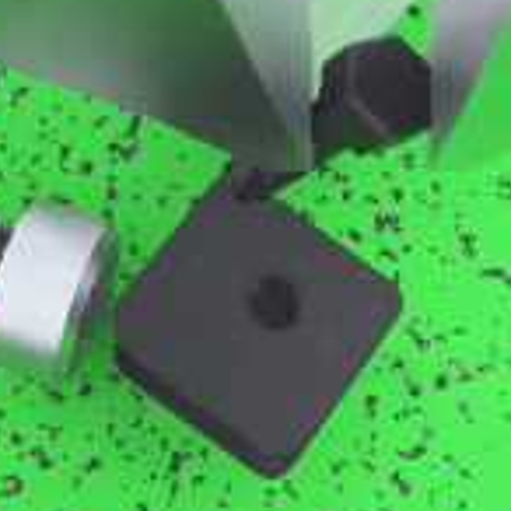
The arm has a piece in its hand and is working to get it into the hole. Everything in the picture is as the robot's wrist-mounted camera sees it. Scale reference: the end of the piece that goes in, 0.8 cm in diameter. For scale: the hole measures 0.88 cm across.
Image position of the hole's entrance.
(276, 301)
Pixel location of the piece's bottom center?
(244, 179)
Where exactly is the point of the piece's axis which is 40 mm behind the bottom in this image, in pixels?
(388, 87)
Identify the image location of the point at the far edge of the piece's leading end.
(250, 156)
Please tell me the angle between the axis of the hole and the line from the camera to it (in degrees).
16 degrees
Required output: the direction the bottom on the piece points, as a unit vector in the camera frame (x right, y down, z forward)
[-0.52, 0.29, 0.80]
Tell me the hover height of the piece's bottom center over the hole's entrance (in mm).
35.8 mm
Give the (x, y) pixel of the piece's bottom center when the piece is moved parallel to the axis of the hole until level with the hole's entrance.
(230, 254)
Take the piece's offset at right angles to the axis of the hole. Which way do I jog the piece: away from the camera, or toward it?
toward
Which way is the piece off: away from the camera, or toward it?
away
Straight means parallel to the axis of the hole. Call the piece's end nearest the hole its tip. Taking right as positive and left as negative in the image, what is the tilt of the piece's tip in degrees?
-21°
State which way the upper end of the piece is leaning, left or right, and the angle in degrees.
Right, 21 degrees
